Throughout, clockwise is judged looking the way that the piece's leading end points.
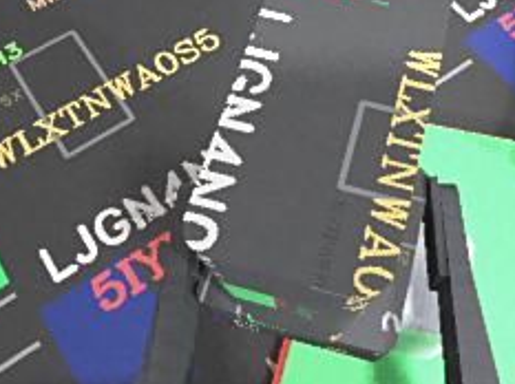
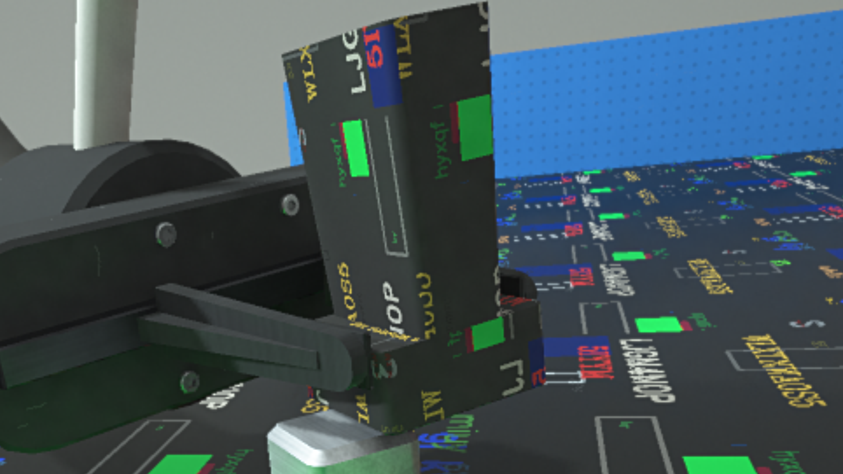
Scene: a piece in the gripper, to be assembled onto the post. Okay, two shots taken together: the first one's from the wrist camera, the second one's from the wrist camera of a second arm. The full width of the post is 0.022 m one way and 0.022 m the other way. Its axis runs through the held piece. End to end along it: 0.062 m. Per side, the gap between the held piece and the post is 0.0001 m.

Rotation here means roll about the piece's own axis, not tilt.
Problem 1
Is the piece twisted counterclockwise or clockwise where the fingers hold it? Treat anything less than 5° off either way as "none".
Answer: clockwise
